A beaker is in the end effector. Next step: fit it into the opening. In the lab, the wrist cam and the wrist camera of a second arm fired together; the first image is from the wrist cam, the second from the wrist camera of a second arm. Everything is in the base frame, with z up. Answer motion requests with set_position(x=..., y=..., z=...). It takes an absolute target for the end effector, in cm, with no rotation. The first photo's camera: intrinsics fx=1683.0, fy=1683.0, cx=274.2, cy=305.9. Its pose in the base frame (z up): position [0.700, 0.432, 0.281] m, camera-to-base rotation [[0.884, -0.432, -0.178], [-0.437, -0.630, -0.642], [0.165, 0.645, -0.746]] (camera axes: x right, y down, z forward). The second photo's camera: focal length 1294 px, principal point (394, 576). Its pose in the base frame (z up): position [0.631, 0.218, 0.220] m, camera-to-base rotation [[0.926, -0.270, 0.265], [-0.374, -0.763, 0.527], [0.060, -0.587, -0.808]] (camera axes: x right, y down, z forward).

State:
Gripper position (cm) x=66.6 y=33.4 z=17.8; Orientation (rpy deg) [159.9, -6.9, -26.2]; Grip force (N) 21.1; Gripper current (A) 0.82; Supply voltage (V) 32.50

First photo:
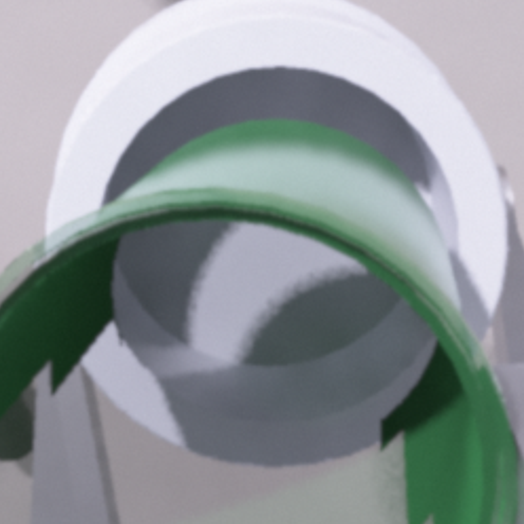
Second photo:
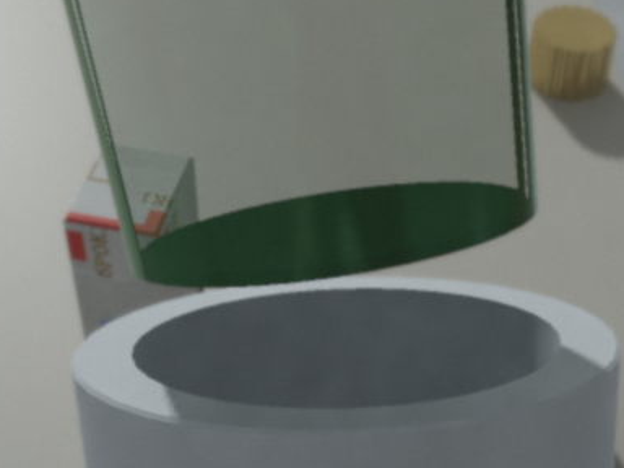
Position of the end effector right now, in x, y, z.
x=66.6 y=33.4 z=17.8

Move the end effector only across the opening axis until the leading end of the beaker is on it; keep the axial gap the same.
set_position(x=66.8, y=33.6, z=17.7)

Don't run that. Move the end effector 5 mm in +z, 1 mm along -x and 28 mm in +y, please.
set_position(x=66.5, y=36.2, z=18.3)
